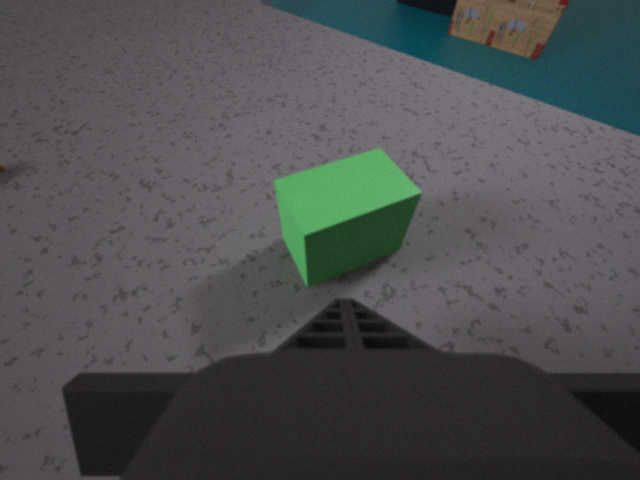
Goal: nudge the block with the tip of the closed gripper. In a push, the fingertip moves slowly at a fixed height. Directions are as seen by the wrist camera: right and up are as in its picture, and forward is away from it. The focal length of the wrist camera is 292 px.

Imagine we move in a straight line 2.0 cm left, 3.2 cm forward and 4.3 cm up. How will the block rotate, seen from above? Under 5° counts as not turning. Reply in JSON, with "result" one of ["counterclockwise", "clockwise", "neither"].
{"result": "clockwise"}
